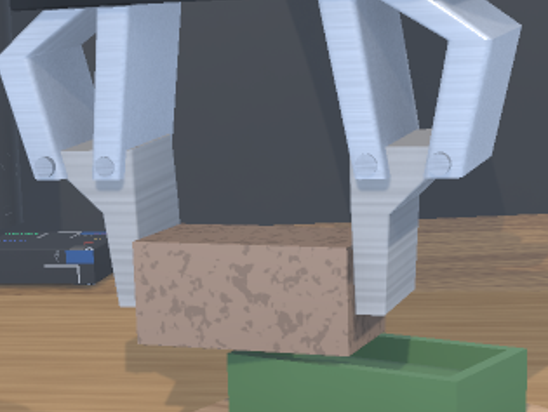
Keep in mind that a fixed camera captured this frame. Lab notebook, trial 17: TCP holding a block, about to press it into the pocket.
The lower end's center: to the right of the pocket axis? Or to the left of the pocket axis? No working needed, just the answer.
left
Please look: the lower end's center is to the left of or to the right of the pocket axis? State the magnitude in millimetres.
25 mm left
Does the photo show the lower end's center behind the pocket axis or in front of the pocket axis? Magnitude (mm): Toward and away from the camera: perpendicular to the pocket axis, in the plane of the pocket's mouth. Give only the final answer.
7 mm behind
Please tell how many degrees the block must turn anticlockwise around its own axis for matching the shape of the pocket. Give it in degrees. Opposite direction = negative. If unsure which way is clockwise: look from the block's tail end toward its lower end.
-12
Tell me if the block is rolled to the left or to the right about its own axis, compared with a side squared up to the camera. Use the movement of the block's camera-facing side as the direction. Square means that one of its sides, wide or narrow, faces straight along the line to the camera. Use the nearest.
left
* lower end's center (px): (261, 337)
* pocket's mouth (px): (375, 350)
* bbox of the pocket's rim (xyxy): [246, 328, 507, 376]
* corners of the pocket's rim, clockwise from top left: (246, 351), (310, 328), (507, 350), (449, 376)
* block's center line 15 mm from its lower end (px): (259, 271)
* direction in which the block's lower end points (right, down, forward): [0.04, 0.97, 0.23]
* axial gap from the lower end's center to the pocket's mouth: 2 mm
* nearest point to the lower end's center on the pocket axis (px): (374, 341)
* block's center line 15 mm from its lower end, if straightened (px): (259, 271)
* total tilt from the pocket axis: 0°
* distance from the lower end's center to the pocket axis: 26 mm
